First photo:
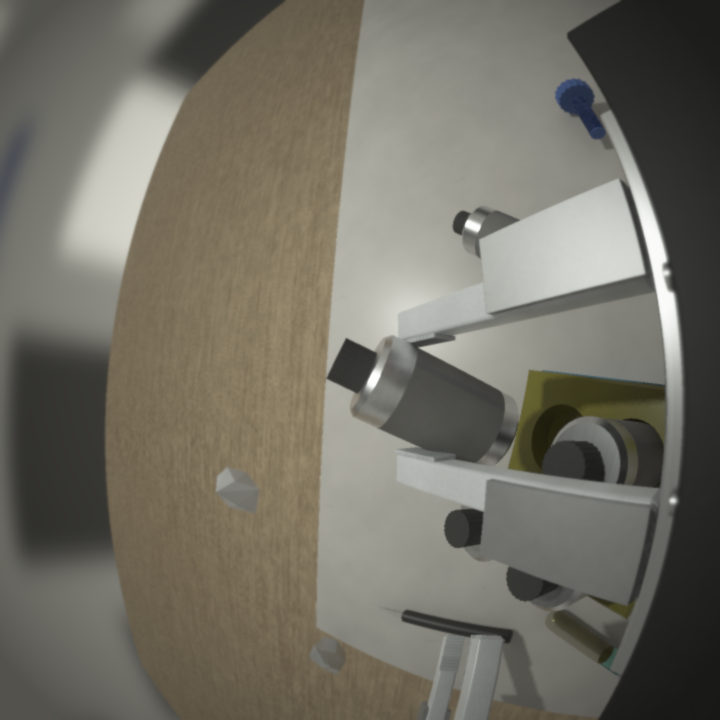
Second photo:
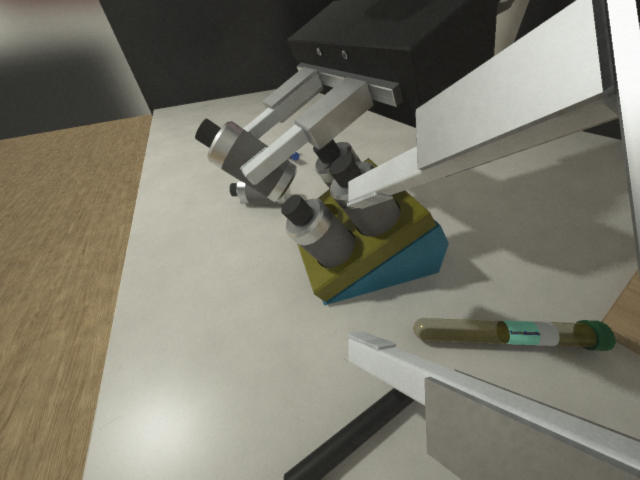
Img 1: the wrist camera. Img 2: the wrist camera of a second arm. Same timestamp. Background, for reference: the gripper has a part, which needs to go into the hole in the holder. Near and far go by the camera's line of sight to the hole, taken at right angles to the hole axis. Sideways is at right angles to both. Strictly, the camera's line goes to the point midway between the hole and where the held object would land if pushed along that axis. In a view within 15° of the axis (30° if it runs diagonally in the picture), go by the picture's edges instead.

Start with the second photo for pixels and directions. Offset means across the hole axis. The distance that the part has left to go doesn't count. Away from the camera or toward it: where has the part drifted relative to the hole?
Away from it

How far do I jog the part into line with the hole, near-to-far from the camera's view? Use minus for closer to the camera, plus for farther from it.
-1.2 mm

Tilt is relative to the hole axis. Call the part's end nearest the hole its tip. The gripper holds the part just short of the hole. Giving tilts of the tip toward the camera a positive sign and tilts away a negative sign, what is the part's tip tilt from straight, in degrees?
+18°

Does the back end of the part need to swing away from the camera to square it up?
No

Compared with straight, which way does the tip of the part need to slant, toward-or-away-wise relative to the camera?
Away from the camera

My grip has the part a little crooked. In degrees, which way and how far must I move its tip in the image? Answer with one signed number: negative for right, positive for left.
13°

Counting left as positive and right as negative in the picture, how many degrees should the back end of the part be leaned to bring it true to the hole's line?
-13°
